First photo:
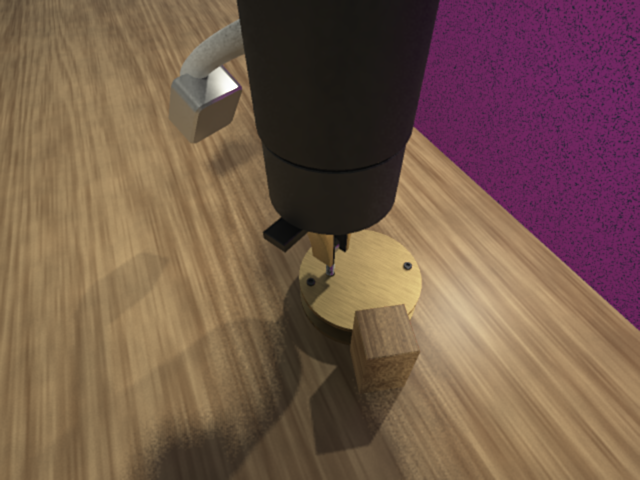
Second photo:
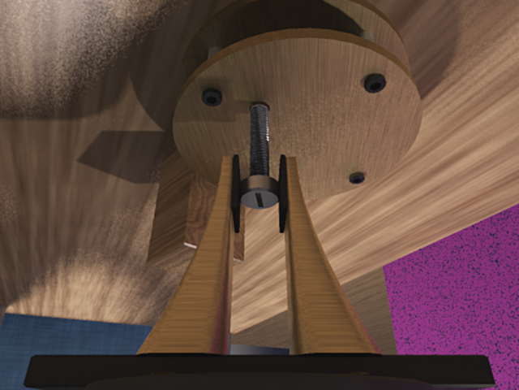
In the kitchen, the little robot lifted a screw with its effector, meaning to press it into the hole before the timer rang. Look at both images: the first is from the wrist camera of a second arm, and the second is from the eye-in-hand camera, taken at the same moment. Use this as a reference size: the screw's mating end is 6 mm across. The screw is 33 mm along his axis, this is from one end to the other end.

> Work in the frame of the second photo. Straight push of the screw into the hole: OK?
Yes. It's lined up and straight, so guide it straight in.
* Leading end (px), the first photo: (329, 272)
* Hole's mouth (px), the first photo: (330, 273)
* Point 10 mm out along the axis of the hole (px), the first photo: (330, 265)
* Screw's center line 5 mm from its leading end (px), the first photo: (330, 268)
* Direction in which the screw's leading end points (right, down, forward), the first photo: [0.00, 0.65, 0.76]
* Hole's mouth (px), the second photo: (259, 108)
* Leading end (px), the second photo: (259, 110)
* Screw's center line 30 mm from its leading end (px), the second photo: (259, 190)
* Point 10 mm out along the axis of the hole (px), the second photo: (259, 132)
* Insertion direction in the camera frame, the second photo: [0.00, -0.86, 0.51]
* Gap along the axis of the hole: 1 mm
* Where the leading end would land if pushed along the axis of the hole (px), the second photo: (259, 108)
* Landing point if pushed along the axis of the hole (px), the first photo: (329, 273)
